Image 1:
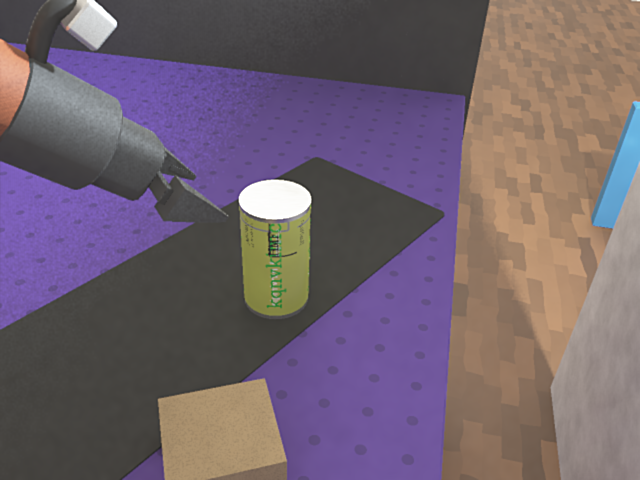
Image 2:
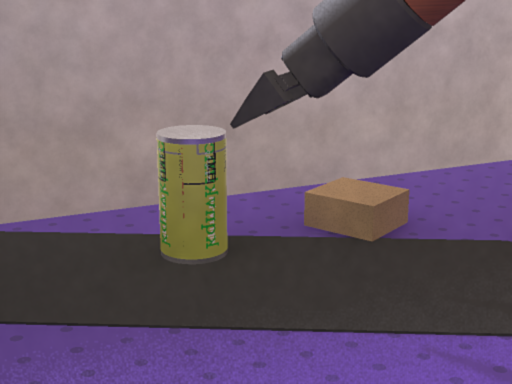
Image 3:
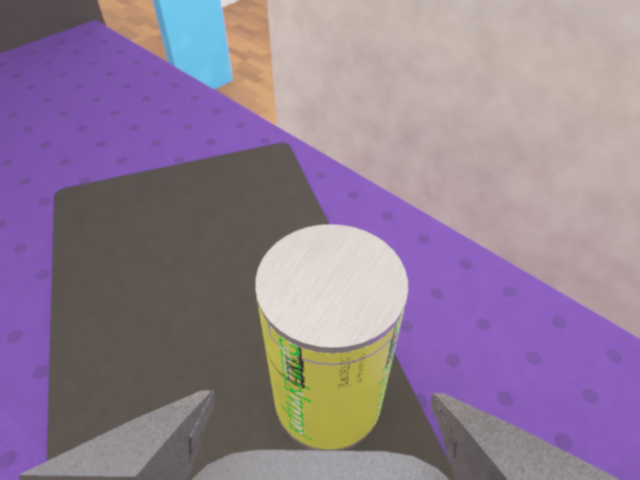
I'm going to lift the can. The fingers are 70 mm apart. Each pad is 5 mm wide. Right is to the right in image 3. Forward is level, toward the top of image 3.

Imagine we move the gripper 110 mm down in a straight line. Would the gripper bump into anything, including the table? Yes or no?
No
